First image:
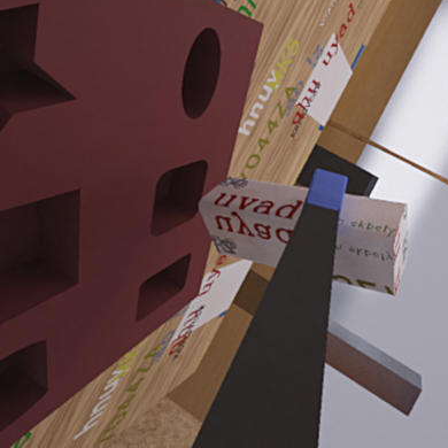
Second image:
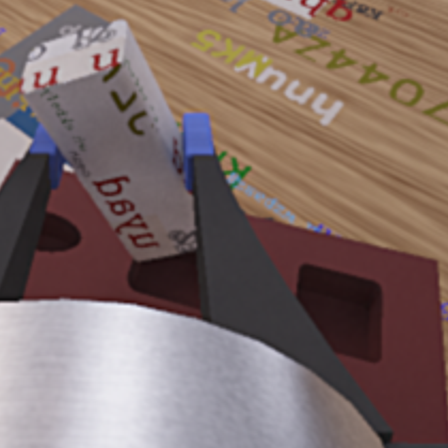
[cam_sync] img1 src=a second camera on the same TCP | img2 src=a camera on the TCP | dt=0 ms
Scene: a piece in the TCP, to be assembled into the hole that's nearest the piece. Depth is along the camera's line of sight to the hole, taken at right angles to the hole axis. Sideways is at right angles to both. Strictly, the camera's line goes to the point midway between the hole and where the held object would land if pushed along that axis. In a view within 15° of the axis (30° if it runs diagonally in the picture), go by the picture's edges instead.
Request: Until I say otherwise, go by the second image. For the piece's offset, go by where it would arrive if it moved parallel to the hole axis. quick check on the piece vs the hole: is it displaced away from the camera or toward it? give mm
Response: away from the camera, 2 mm
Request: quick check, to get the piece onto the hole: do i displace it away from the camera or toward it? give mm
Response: toward the camera, 2 mm
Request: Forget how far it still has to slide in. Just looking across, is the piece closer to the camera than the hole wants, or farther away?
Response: farther away
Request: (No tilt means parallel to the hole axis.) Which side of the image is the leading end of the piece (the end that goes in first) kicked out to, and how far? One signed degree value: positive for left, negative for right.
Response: -21°
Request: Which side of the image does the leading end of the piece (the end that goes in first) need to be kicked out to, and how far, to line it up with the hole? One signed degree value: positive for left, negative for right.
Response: 21°
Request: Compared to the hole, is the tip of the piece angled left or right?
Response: Right.
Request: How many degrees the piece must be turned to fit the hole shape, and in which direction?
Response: 15° clockwise
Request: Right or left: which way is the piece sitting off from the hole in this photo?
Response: left
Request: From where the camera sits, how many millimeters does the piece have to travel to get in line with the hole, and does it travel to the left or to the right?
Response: 2 mm, to the right
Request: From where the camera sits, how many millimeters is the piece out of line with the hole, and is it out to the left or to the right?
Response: 2 mm, to the left
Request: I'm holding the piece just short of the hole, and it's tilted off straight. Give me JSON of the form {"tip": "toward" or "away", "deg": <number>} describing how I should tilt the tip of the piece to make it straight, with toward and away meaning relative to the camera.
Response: {"tip": "away", "deg": 4}
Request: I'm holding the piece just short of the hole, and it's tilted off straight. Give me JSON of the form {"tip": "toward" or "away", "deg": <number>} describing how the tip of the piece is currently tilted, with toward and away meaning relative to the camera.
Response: {"tip": "toward", "deg": 4}
